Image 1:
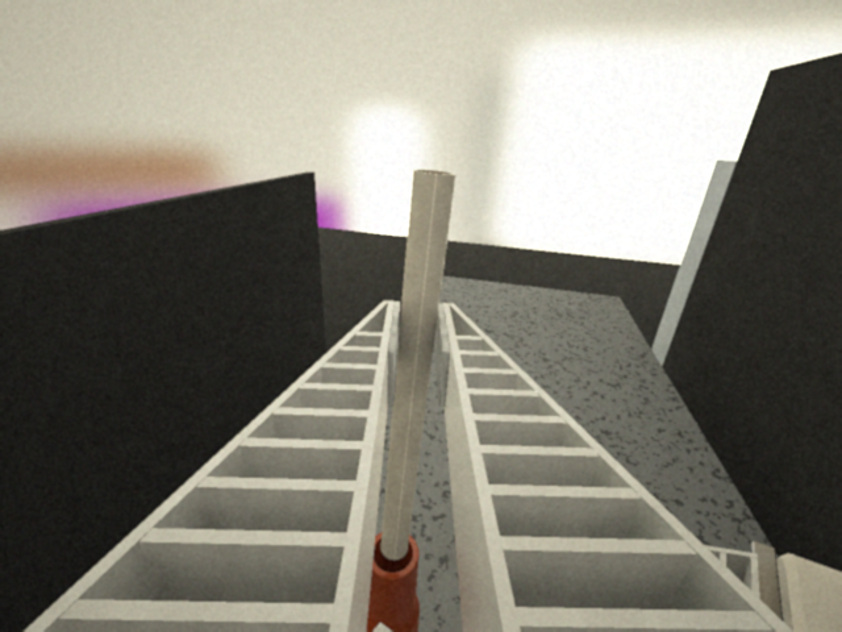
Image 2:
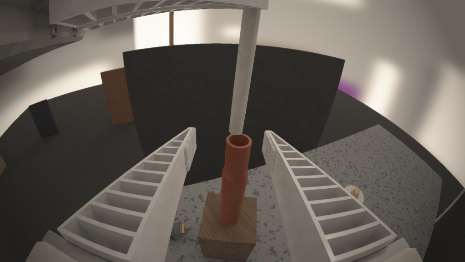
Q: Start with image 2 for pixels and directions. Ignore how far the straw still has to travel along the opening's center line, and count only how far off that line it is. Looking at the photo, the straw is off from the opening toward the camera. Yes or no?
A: Yes
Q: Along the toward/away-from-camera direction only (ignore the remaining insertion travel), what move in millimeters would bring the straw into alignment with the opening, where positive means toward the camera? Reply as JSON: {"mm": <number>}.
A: {"mm": -3.7}
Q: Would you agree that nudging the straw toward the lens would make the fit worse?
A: Yes
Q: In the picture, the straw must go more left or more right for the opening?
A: More right
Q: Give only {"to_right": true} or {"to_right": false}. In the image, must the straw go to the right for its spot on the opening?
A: {"to_right": true}
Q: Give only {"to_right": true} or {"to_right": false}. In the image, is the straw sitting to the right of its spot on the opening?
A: {"to_right": false}
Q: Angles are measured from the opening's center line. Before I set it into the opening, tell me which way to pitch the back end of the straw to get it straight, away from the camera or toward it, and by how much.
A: Away from the camera by 2°
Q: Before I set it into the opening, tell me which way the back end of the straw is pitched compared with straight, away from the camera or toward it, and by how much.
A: Toward the camera by 2°
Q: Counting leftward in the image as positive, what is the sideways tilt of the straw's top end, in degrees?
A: -2°
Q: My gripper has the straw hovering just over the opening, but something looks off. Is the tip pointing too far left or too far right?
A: Too far left.
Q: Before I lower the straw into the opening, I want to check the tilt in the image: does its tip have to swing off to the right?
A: Yes
